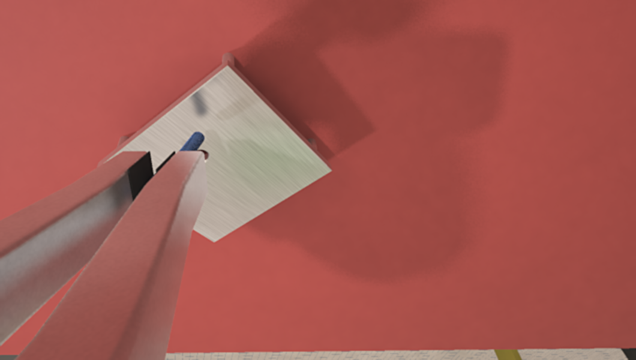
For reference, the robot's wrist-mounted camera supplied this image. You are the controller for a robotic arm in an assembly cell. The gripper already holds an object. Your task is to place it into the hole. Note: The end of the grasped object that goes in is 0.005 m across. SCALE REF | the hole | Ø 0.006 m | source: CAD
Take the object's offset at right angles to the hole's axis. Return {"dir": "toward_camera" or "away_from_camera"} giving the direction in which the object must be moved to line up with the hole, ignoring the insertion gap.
{"dir": "away_from_camera"}

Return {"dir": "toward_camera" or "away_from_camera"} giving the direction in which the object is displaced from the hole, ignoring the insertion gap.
{"dir": "toward_camera"}

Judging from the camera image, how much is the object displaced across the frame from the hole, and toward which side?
1.9 mm toward the left

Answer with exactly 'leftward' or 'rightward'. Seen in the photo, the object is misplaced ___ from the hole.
leftward

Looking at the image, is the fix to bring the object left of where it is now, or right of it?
The fix is to bring it right.

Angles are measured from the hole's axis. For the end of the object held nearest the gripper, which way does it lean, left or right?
left
